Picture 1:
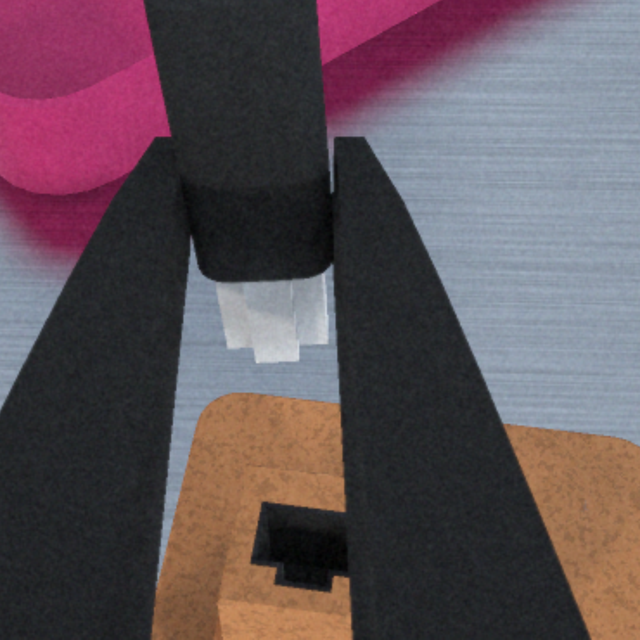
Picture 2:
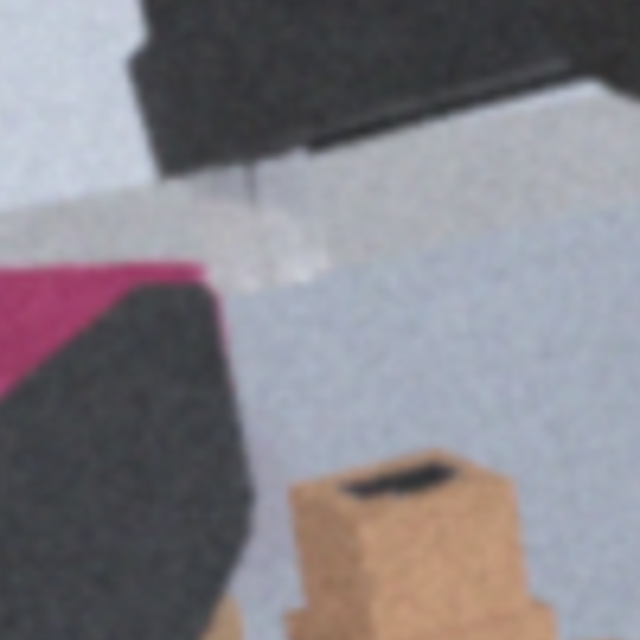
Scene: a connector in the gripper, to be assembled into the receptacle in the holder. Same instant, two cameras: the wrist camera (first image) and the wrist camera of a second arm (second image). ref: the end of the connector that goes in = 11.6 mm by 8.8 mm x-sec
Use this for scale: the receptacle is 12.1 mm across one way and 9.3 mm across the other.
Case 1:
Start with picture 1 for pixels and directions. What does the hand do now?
Tilt the connector's upper end 2.7 deg right, pivoting on its bottom. Turn it 9.4 deg clockwise, as seen from its upper end. Move the connector 0.003 m right and 0.016 m closer to the camera. Then slide it straight in.
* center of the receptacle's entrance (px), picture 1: (310, 539)
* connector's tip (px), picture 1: (278, 324)
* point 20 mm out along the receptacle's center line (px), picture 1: (307, 455)
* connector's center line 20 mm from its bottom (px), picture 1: (262, 210)
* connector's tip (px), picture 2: (270, 279)
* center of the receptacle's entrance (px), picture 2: (399, 480)
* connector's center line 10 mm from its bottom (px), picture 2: (253, 196)
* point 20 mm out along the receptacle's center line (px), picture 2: (376, 314)
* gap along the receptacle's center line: 0.023 m
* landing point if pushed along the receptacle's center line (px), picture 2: (298, 466)
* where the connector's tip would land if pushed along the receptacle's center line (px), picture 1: (284, 428)
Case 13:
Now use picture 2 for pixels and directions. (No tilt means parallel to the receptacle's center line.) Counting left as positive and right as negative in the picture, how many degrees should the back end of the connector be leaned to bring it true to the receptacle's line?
-2.6°
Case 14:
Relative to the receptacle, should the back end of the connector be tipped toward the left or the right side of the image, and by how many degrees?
Toward the right side, 2.6 degrees
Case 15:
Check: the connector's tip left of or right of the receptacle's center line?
left
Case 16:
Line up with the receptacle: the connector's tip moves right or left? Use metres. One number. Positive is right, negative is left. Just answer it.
+0.011
